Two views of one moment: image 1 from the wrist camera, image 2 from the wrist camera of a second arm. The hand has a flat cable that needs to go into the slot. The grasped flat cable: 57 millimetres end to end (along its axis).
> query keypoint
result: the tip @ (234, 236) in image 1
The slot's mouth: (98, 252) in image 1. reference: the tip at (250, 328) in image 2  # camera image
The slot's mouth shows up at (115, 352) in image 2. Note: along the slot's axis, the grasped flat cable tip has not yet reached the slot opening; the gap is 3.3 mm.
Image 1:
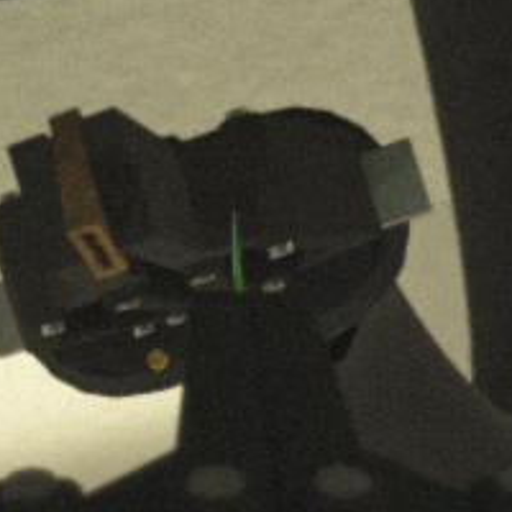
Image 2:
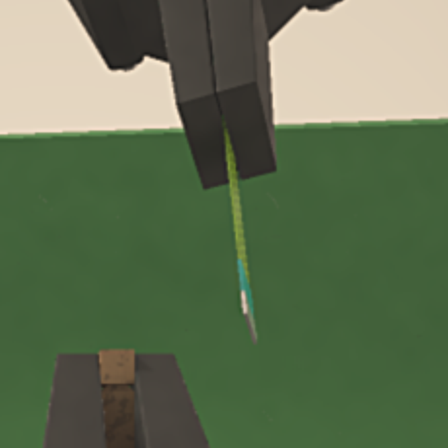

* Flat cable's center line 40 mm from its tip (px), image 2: (228, 137)
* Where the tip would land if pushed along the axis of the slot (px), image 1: (230, 219)
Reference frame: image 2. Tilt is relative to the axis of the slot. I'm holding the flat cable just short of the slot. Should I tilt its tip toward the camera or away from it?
Away from the camera.
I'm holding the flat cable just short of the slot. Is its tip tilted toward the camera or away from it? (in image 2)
Toward the camera.
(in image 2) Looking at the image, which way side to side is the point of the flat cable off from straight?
Right
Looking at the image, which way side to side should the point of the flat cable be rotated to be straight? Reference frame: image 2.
Left
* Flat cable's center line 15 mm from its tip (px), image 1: (239, 279)
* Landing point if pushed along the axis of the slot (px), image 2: (250, 351)
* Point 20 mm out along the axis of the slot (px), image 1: (118, 364)
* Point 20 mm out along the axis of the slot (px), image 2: (115, 219)
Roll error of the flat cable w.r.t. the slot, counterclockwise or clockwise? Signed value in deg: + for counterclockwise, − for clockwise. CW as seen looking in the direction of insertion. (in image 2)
-21
